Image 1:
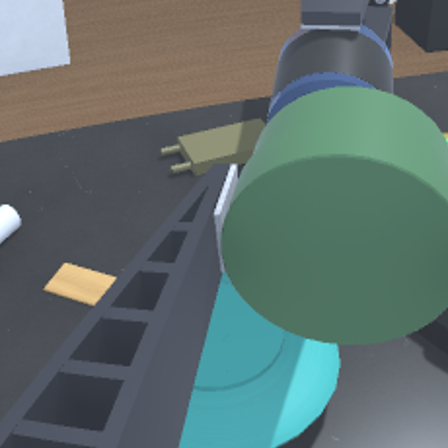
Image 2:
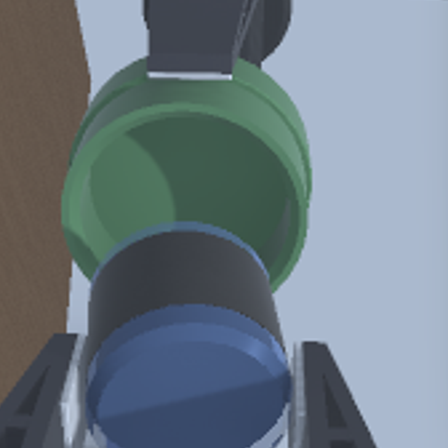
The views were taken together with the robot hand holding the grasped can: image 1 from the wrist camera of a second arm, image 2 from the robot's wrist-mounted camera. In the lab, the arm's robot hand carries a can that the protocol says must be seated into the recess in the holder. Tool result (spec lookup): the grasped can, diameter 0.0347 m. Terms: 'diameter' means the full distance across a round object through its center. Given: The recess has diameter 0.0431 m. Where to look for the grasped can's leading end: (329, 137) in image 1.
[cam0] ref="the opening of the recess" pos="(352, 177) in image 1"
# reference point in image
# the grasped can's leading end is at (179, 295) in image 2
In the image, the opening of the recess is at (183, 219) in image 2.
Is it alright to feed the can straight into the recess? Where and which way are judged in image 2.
Not yet. Swing the can's back end 7 degrees left, pivoting on its leading end. Move the can 7.2 mm closer to the camera. Then push it straight in.
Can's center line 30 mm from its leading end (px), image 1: (334, 75)
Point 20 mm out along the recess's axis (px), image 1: (357, 135)
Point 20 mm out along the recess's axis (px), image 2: (176, 267)
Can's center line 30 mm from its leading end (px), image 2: (189, 393)
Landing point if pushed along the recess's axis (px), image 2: (185, 251)
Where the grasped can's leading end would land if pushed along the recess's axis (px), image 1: (323, 174)
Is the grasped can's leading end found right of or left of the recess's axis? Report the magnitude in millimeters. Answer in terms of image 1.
Left, 7.3 mm
